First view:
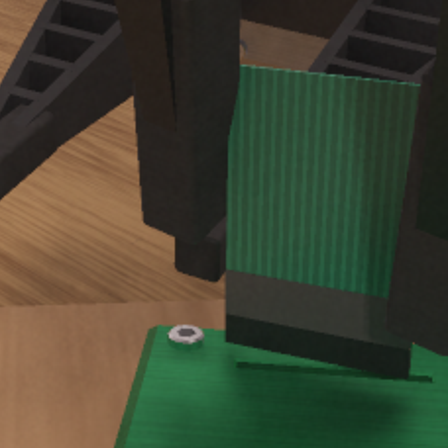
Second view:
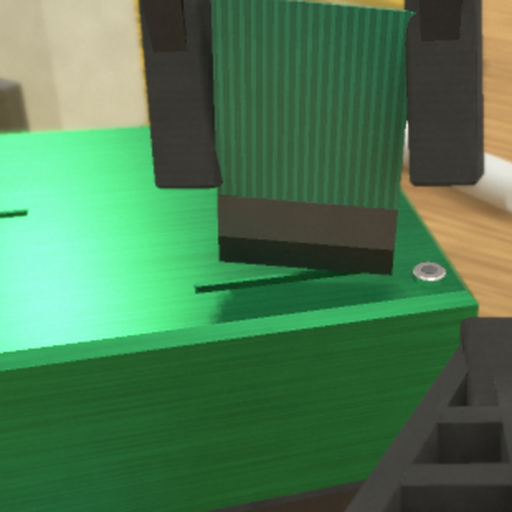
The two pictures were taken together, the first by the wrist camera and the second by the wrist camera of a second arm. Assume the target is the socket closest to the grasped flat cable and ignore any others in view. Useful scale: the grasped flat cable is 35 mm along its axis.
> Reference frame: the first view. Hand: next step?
Turn the grasped flat cable 18° anticlockwise, as seen from its top. Shift the grasped flat cable 2.5 mm to the right. Then push it straight in.
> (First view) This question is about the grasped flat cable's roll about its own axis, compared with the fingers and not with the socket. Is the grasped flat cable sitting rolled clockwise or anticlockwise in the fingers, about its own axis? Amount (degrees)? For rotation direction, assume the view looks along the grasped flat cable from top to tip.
anticlockwise, 8°
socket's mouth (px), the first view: (334, 370)
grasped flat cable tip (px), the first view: (314, 358)
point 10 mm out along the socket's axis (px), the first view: (341, 297)
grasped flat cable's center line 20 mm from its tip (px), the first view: (322, 205)
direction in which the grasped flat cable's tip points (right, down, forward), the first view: [-0.01, 0.92, 0.40]
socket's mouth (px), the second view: (287, 277)
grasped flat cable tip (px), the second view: (306, 266)
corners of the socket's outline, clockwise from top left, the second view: (196, 284), (371, 264), (375, 270), (197, 292)
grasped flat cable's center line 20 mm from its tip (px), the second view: (310, 128)
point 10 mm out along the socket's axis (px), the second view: (286, 212)
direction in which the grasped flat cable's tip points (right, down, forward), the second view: [-0.09, 0.86, 0.50]
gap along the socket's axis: 1.5 mm
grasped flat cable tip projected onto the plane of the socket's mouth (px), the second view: (306, 275)
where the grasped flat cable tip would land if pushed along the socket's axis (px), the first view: (313, 368)
